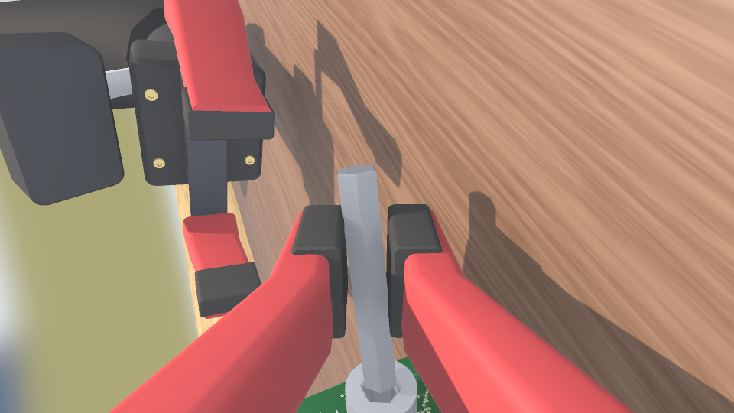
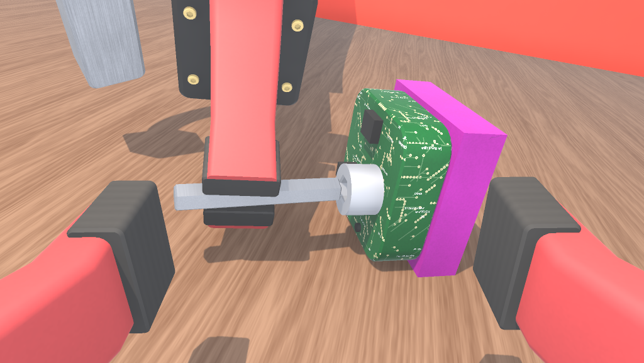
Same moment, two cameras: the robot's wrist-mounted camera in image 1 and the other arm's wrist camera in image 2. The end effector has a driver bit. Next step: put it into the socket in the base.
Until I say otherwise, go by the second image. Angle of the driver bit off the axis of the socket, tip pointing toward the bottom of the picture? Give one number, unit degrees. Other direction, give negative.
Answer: -3
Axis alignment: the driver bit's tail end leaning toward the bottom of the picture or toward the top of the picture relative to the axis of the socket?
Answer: Down
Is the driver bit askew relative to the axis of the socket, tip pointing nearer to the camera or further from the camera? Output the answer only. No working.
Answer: Further
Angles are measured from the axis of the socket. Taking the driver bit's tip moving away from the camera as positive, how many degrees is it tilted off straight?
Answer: 6°
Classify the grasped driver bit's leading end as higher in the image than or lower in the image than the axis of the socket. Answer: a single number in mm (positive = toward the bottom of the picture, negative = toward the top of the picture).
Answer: -0.1
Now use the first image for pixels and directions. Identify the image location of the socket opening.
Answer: (381, 386)
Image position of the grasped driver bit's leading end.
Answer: (380, 380)
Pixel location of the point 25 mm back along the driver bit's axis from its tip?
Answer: (371, 298)
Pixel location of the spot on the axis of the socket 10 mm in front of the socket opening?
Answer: (379, 358)
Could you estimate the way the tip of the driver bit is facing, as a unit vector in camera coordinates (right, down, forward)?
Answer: [0.10, 0.94, 0.32]
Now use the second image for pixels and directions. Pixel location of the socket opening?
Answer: (342, 189)
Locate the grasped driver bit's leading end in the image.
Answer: (337, 189)
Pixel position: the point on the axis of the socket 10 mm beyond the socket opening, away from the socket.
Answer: (316, 189)
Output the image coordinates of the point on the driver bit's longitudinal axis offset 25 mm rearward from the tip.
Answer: (271, 192)
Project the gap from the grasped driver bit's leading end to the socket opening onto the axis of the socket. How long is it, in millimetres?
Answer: 2.2 mm
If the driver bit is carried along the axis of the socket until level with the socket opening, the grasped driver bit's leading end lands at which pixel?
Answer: (342, 189)
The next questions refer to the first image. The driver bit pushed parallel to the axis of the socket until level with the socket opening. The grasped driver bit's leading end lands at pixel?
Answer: (380, 386)
